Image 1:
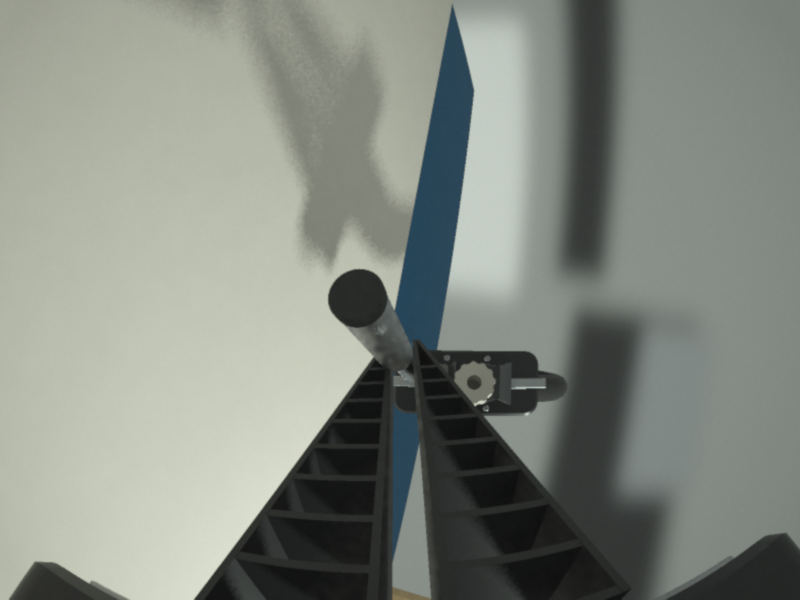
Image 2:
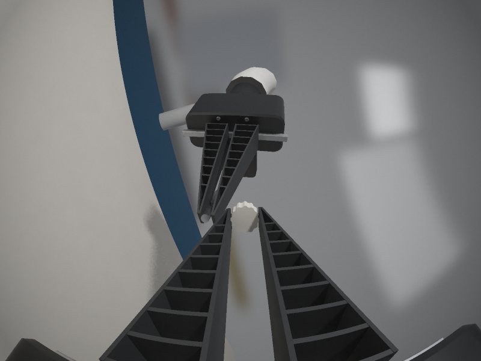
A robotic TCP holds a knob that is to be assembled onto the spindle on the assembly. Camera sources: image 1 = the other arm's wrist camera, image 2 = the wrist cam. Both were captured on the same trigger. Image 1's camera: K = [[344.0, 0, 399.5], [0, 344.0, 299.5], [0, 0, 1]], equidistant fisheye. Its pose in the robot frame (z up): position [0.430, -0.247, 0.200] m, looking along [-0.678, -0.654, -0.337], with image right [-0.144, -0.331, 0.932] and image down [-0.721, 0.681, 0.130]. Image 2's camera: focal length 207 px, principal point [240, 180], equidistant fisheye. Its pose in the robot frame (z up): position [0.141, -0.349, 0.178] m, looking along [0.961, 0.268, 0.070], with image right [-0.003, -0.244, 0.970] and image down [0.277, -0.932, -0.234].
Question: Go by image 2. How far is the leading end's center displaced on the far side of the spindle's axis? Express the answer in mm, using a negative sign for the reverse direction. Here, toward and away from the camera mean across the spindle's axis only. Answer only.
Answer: -12

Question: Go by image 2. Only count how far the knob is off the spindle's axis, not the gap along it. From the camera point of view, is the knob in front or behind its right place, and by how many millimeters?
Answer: In front, 12 mm

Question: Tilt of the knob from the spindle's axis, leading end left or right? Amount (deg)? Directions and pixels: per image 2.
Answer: 0°
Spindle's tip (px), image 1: [410, 375]
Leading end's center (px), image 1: [474, 382]
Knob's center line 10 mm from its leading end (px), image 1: [473, 385]
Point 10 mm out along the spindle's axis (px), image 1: [412, 379]
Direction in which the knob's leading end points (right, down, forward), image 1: [-0.15, -0.39, -0.91]
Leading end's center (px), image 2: [244, 214]
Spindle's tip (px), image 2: [205, 218]
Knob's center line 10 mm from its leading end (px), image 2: [244, 218]
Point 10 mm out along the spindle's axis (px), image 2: [202, 222]
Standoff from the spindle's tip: 0 mm
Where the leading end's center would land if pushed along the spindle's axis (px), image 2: [244, 214]
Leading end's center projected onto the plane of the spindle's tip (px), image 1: [474, 382]

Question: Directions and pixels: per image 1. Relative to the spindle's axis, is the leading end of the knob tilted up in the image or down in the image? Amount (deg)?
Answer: 0°
